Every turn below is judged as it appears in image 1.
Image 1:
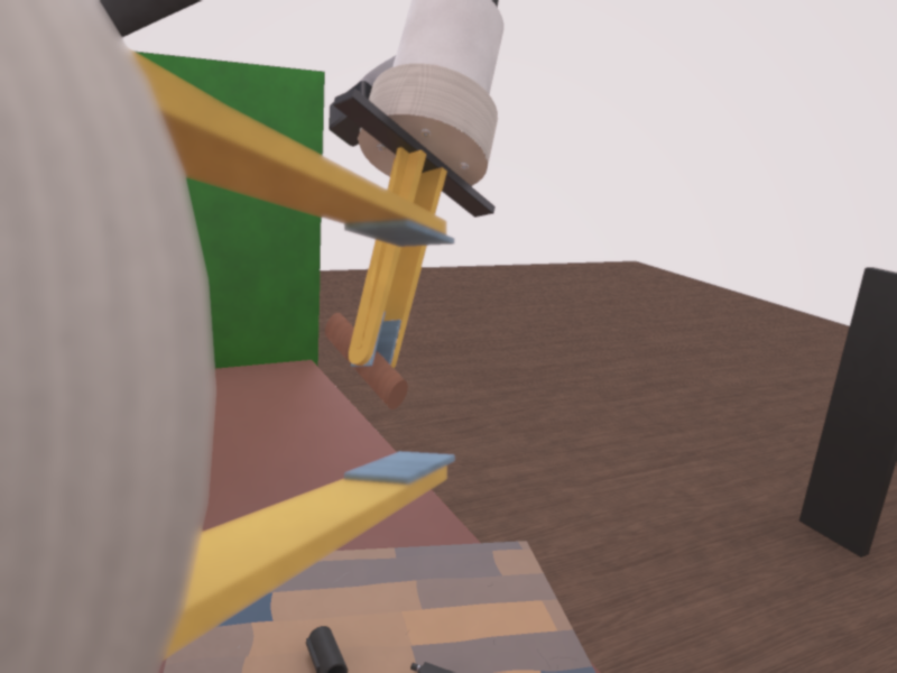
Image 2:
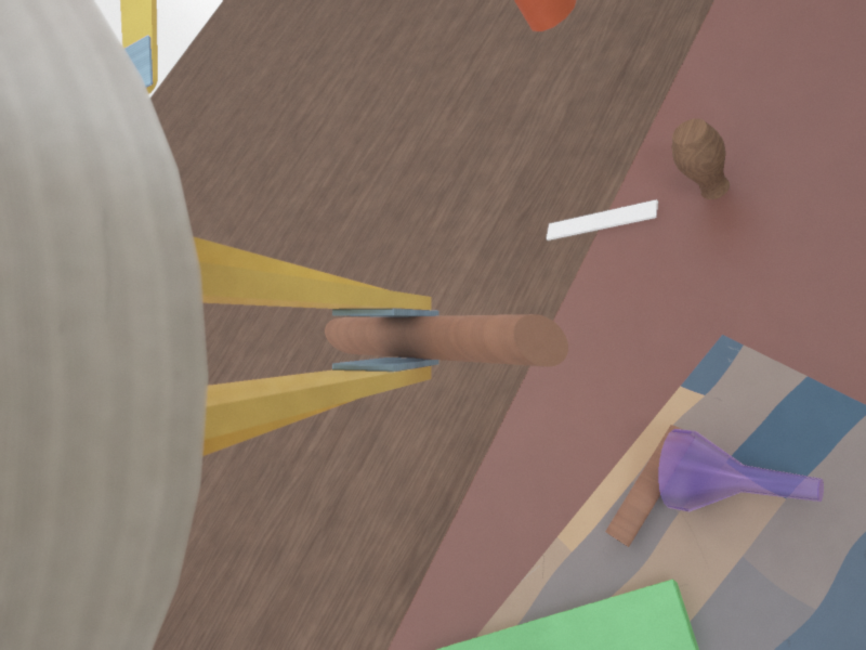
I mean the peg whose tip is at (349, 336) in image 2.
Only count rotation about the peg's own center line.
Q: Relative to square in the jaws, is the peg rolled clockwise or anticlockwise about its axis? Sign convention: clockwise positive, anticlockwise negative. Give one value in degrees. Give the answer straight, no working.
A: -17
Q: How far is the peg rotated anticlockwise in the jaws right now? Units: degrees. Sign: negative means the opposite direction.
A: 17
